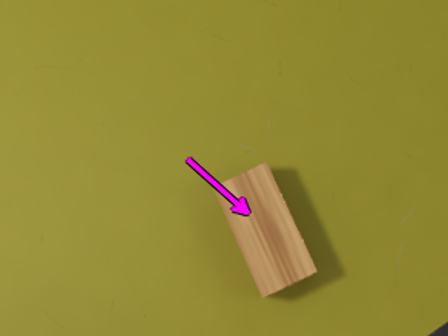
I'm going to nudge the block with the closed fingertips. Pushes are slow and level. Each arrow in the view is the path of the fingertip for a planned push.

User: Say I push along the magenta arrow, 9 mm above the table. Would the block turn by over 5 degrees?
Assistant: No
